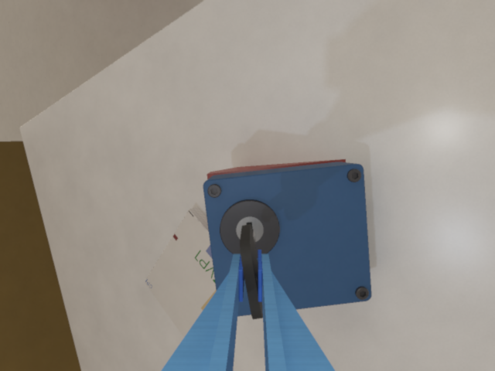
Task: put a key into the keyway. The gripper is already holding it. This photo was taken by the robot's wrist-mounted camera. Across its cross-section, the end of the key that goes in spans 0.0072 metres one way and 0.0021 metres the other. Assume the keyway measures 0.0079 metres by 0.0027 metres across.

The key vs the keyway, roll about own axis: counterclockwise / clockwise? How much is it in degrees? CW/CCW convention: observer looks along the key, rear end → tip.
counterclockwise, 3°
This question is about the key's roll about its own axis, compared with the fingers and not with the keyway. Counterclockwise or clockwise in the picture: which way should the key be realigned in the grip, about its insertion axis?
clockwise
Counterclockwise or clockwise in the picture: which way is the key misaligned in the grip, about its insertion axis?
counterclockwise
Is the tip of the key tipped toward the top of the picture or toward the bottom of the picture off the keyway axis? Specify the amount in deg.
up, 4°
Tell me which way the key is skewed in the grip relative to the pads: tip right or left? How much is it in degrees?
0°
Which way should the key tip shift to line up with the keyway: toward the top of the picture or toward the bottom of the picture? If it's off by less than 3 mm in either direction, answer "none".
none
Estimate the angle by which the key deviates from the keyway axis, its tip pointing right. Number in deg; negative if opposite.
2
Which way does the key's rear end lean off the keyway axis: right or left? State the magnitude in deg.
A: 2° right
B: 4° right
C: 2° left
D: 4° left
C
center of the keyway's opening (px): [249, 230]
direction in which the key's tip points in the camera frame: [0.00, -0.18, 0.98]
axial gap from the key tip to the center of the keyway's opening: 12 mm
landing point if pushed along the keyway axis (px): [251, 228]
